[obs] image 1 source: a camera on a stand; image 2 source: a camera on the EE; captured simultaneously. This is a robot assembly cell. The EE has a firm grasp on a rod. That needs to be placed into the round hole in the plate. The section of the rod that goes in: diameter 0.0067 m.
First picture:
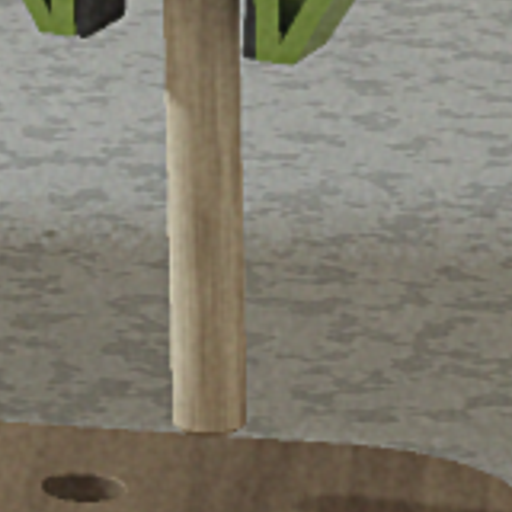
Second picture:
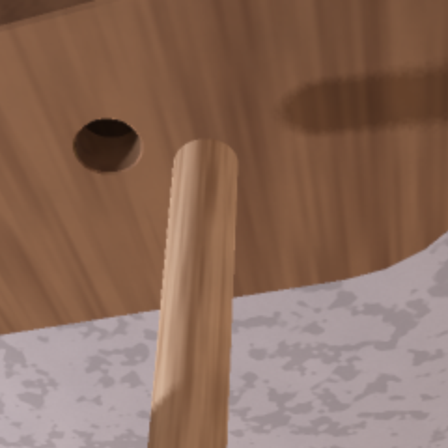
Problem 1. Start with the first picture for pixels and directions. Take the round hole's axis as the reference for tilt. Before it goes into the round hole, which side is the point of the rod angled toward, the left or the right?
It's angled toward the right.
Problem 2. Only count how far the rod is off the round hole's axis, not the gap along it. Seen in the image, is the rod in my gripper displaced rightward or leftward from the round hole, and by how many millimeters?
Rightward, 11.3 mm
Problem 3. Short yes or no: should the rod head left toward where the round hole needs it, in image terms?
Yes
